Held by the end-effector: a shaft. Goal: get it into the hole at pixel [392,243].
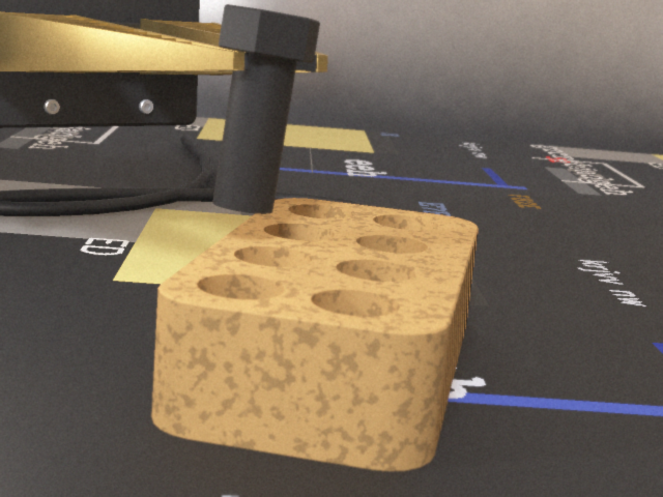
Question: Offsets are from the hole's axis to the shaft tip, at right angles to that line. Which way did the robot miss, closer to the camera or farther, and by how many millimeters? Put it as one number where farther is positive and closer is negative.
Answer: -11.8 mm
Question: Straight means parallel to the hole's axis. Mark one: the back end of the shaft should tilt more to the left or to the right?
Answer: left
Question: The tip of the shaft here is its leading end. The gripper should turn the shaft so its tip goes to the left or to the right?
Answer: So the tip goes to the right.
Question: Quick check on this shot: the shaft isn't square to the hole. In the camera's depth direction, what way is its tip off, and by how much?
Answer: Toward the camera, 4°
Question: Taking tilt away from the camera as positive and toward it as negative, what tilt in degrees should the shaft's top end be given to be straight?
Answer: -4°
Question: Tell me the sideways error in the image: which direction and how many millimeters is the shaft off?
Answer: Left, 41.0 mm
